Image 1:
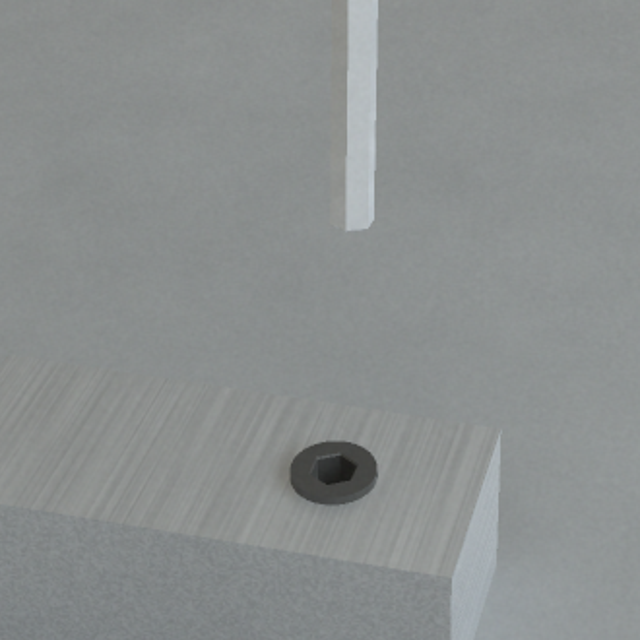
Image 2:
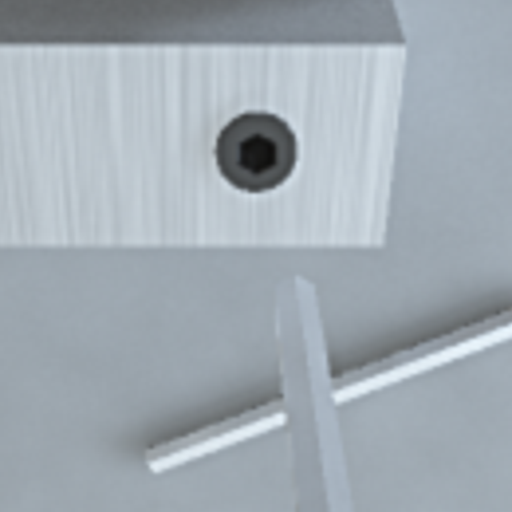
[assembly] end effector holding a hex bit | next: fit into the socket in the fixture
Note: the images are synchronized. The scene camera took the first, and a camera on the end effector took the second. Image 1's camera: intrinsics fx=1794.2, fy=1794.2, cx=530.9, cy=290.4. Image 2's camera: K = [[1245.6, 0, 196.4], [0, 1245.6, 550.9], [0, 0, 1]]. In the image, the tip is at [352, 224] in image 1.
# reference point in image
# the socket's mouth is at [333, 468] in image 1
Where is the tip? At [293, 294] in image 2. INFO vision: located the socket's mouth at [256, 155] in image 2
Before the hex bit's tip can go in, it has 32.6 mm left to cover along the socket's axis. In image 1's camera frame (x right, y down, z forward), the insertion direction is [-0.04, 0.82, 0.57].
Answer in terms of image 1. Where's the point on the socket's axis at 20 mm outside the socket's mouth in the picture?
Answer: [328, 325]
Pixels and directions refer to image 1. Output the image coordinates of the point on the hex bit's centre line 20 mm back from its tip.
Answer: [354, 38]
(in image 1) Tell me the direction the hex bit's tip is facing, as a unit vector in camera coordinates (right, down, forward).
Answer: [-0.06, 0.89, 0.45]
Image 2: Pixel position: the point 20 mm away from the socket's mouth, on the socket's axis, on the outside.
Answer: [263, 239]
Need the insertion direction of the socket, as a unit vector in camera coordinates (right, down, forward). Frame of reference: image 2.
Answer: [0.00, -0.69, 0.72]
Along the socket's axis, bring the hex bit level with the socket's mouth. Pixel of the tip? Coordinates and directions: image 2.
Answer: [278, 147]
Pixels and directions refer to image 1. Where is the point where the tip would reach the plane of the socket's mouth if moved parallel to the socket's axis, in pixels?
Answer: [358, 466]
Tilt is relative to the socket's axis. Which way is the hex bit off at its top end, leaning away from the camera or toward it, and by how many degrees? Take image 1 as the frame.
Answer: Away from the camera, 8°
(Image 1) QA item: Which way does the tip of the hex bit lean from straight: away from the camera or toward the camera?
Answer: The tip leans 8° toward the camera.
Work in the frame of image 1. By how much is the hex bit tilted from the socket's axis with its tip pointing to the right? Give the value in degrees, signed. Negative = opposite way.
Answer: -2
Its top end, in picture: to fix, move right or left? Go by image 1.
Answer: left
